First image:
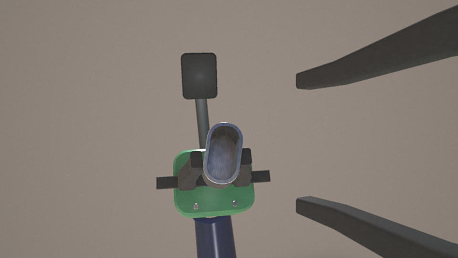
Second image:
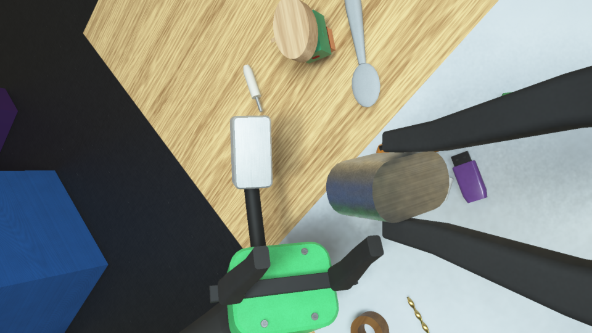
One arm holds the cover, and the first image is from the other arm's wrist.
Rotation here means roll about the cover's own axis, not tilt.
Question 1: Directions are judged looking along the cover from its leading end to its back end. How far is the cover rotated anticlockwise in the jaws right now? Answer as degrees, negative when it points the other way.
-11.5

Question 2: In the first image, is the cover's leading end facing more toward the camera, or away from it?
Toward

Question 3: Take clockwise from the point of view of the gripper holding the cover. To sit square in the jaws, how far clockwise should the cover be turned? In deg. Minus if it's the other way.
11.5

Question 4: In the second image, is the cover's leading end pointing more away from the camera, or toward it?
Away
